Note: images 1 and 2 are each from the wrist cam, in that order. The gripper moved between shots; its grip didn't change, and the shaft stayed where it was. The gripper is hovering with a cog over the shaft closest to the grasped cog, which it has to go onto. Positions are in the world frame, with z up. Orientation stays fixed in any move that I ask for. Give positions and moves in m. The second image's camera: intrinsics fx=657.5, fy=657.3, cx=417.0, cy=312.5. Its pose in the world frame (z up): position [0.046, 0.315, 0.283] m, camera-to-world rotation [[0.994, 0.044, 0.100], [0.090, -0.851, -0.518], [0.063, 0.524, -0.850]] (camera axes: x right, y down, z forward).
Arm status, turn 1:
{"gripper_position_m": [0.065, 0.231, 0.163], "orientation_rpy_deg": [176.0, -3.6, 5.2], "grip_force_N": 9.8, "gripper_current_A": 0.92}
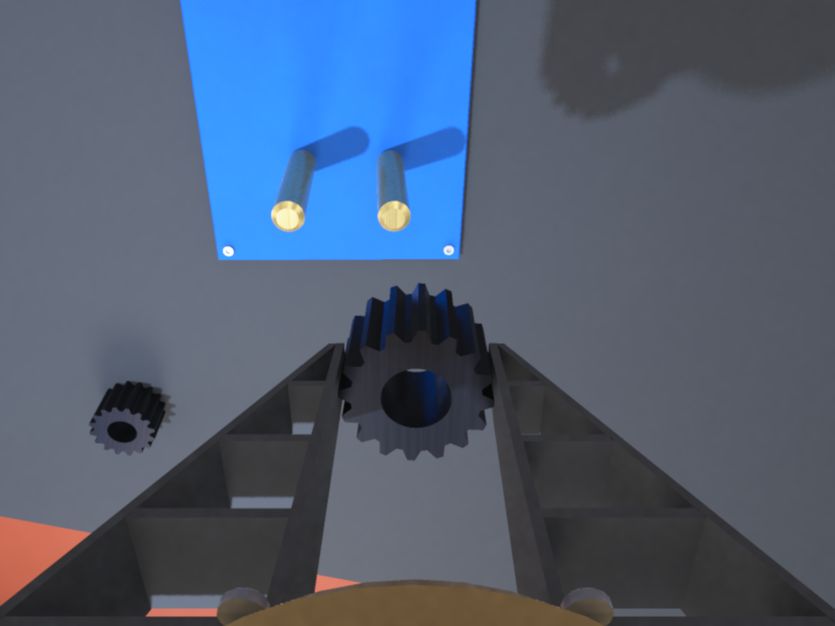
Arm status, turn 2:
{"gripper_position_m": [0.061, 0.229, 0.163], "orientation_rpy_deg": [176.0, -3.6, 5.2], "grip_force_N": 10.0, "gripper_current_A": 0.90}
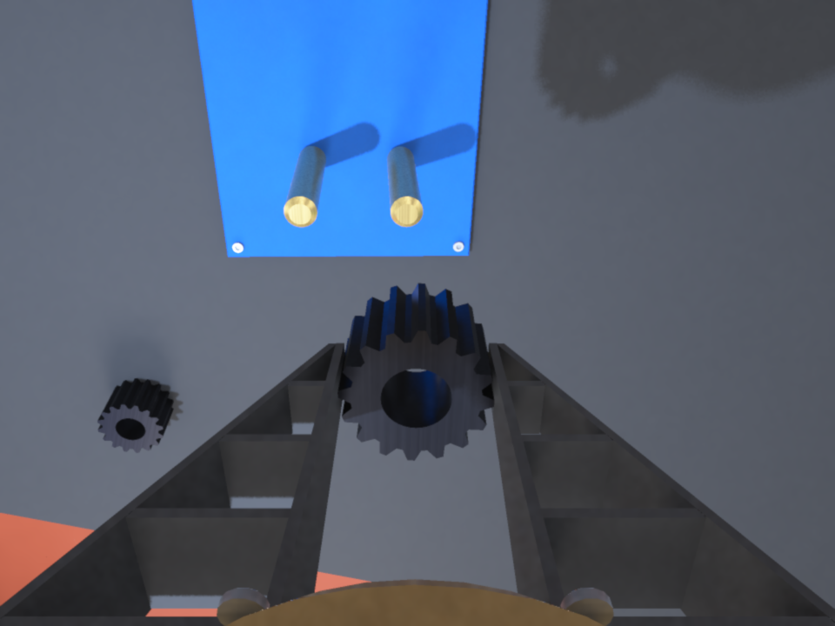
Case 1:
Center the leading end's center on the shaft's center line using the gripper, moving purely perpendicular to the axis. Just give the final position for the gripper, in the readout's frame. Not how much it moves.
[0.064, 0.224, 0.163]

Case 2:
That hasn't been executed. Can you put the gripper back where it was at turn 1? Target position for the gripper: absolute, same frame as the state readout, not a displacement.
[0.065, 0.231, 0.163]

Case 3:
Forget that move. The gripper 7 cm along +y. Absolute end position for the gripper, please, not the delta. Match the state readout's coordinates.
[0.061, 0.299, 0.163]
